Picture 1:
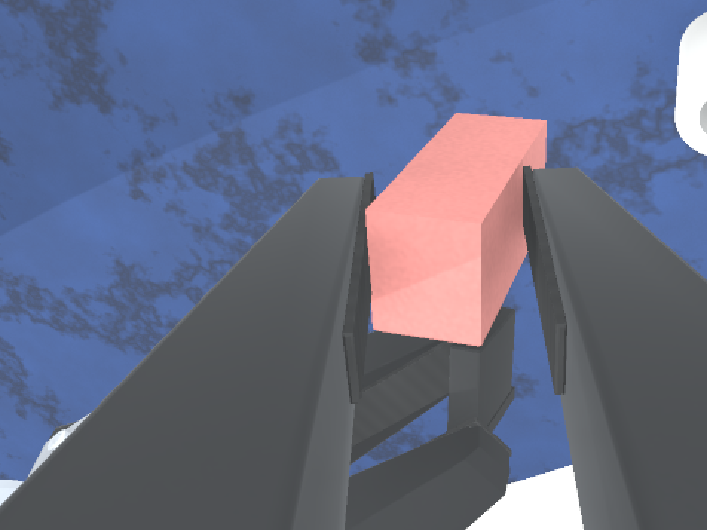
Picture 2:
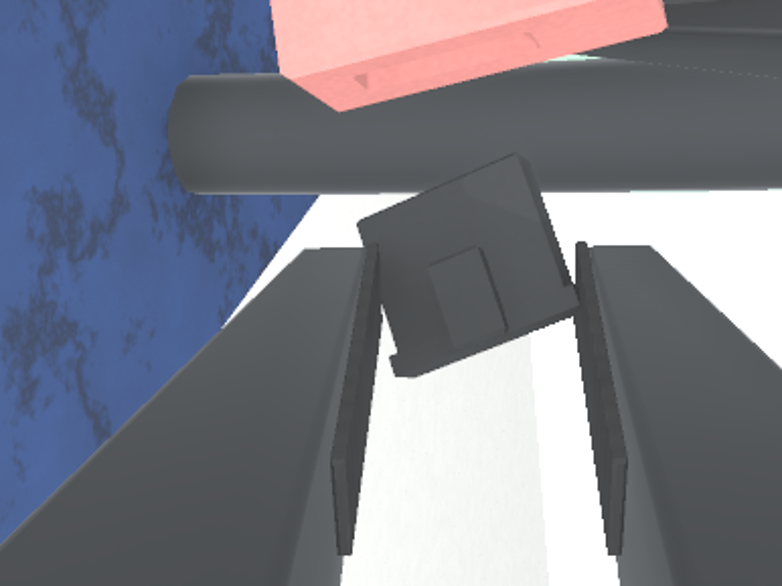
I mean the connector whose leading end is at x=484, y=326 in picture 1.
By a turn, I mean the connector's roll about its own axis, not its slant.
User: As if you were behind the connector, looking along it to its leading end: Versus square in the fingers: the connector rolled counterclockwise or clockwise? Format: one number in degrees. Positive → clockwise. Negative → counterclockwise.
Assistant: -20
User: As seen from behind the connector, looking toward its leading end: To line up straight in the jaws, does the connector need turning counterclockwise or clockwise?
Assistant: Clockwise
